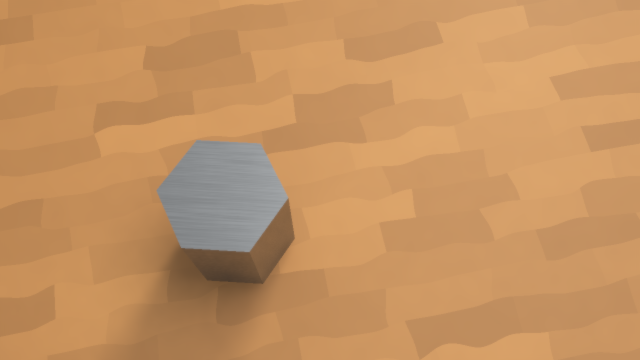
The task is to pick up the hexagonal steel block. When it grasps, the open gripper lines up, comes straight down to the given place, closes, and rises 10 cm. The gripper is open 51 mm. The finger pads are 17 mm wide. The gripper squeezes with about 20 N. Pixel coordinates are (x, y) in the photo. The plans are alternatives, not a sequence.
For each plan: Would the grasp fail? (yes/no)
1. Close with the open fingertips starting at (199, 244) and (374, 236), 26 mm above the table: yes
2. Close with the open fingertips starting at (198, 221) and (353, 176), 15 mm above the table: yes
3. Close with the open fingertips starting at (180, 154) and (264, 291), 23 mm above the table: no
